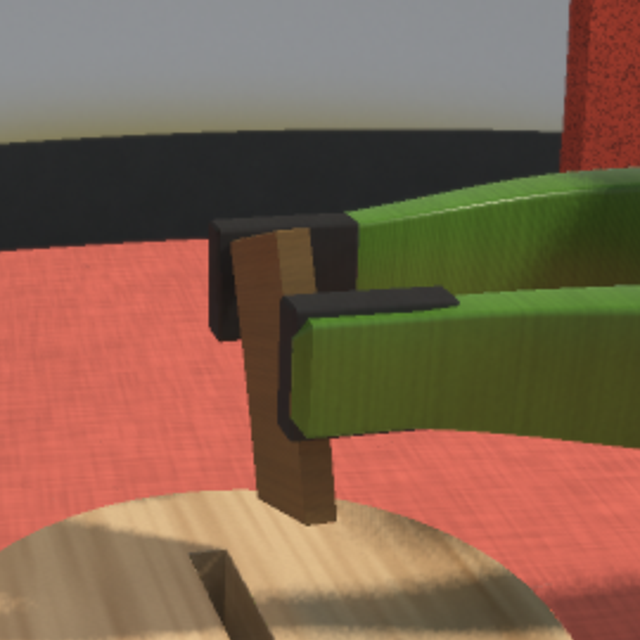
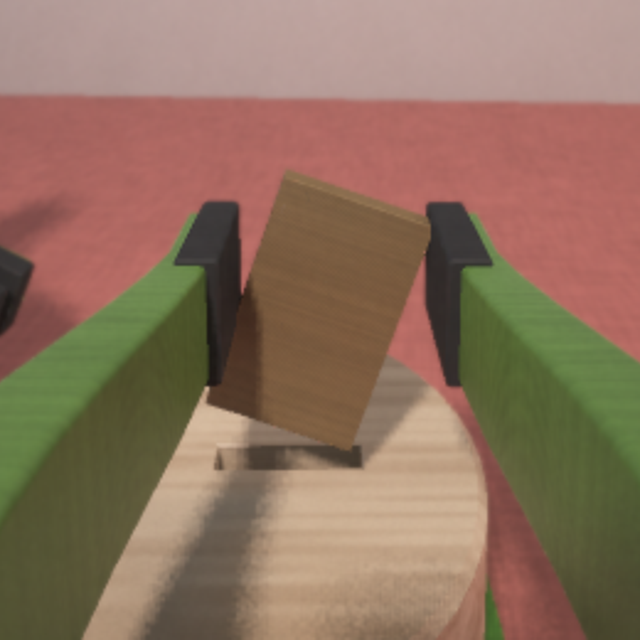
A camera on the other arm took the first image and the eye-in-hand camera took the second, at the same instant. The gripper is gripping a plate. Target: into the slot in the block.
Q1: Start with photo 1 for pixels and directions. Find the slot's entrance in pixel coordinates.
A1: (229, 594)
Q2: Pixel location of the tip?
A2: (294, 509)
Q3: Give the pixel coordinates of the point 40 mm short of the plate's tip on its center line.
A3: (269, 254)
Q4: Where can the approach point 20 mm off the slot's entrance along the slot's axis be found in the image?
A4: (232, 485)
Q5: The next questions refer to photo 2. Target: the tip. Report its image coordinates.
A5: (278, 419)
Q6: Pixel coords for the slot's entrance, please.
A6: (288, 456)
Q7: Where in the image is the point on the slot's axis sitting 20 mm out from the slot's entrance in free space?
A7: (287, 361)
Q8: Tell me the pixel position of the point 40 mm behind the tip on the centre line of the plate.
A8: (353, 213)
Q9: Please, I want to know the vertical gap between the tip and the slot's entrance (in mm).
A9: 15 mm
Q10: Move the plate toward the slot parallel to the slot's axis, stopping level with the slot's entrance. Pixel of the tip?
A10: (279, 495)
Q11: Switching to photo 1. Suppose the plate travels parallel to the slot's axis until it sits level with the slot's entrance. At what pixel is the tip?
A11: (290, 590)
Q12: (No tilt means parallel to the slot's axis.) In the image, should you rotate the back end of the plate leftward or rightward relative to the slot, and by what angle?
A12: Rightward, 7°
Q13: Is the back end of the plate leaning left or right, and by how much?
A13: Left, 7°
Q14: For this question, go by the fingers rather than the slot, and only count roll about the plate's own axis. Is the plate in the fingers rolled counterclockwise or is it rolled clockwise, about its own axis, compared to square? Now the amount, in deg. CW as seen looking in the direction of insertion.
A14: 0°
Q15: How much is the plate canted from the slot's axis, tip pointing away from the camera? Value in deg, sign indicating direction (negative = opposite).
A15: -18
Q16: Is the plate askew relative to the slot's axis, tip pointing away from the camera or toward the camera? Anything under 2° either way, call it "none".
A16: Toward
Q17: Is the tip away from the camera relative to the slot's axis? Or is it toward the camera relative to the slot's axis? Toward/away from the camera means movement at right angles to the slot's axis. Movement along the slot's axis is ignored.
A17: Away
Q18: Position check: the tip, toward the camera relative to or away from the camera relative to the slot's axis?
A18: Away
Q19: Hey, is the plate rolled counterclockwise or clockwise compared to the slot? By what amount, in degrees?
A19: Clockwise, 1°
